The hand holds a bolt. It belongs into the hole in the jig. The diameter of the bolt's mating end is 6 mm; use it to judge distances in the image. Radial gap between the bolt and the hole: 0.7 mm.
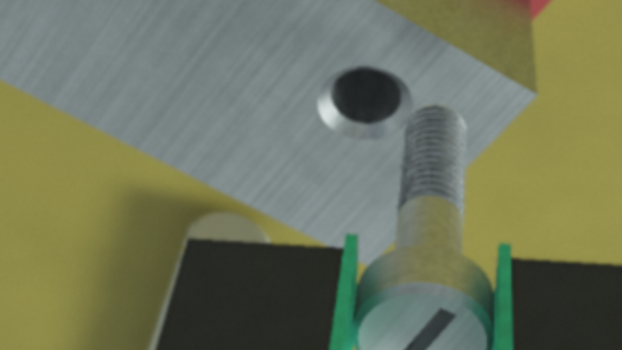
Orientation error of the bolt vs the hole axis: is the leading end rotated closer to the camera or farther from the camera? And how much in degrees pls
farther, 4°
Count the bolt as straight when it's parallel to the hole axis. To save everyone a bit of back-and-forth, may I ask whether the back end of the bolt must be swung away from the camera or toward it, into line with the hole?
Away
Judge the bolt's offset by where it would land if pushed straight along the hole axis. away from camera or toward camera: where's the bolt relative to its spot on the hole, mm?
toward camera, 3.3 mm
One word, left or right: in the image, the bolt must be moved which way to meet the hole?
left
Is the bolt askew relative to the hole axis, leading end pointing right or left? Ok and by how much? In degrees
right, 2°
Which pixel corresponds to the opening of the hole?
(365, 103)
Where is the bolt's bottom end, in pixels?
(435, 128)
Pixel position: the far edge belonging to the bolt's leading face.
(434, 152)
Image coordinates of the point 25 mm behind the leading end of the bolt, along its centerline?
(424, 308)
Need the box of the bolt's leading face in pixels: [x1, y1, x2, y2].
[406, 103, 465, 152]
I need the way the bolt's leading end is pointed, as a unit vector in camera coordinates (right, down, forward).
[0.06, -0.54, 0.84]
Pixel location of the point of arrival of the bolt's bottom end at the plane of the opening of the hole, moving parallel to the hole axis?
(436, 82)
